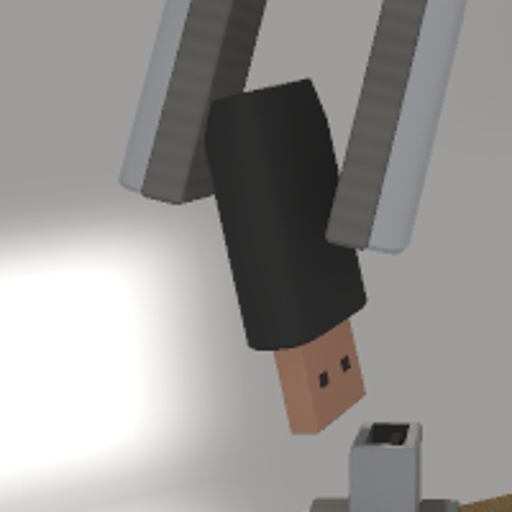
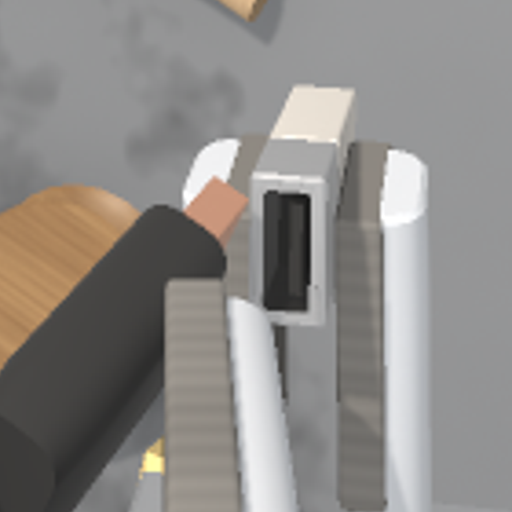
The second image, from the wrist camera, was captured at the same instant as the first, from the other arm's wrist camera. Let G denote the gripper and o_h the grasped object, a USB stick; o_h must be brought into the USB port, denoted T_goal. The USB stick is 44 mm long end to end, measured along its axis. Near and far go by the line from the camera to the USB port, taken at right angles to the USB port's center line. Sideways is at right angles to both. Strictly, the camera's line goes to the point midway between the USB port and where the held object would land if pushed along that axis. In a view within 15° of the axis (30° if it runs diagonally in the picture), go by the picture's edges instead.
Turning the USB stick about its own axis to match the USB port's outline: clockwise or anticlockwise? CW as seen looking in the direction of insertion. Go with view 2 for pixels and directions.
Anticlockwise
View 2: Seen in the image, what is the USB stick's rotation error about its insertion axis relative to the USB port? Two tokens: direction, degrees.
clockwise 27
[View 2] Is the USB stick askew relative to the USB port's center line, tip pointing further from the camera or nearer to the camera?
Nearer
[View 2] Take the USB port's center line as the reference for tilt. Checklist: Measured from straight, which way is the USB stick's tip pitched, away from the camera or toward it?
The tip is pitched 14° toward the camera.
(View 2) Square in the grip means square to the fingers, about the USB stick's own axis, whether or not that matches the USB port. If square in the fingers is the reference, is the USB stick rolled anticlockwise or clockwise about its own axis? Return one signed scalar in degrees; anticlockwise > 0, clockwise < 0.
-24
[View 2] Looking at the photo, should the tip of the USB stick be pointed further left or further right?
It should be pointed further left.
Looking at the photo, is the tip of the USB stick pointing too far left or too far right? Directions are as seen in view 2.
It's pointing too far right.
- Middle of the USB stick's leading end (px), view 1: (330, 414)
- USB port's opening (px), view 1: (388, 433)
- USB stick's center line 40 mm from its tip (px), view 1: (265, 120)
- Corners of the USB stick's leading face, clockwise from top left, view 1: (290, 434), (340, 396), (367, 395), (319, 434)
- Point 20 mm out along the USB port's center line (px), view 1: (392, 276)
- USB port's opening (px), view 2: (286, 251)
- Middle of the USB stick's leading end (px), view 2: (210, 229)
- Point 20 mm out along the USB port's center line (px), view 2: (257, 332)
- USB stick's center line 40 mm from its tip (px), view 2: (13, 470)
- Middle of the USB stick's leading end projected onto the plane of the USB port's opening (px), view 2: (214, 223)
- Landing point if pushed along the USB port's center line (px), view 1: (329, 428)
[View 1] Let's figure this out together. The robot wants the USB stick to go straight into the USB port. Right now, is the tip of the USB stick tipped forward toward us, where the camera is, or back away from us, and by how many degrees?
Back away from us, 8 degrees.
